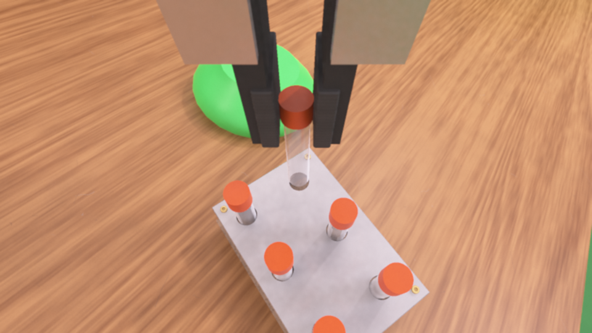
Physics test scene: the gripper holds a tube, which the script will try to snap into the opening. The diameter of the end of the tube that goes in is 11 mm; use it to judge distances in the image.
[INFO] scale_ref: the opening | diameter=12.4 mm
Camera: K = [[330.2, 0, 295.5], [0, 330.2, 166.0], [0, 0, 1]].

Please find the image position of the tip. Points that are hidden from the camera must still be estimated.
(298, 178)
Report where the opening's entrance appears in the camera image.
(299, 181)
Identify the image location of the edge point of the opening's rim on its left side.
(289, 181)
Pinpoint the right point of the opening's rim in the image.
(309, 181)
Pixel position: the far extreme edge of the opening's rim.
(299, 172)
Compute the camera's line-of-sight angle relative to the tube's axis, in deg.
28.2
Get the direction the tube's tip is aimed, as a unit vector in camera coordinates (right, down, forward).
[0.02, 0.50, 0.86]
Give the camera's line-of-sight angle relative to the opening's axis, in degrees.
24.1
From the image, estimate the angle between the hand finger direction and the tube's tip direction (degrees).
5.0
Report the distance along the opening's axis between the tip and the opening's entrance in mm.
25.1 mm
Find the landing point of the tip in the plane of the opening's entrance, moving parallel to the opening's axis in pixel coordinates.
(298, 195)
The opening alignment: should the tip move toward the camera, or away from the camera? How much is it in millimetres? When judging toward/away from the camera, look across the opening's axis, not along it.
9.3 mm away
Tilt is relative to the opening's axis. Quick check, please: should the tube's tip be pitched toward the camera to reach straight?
No
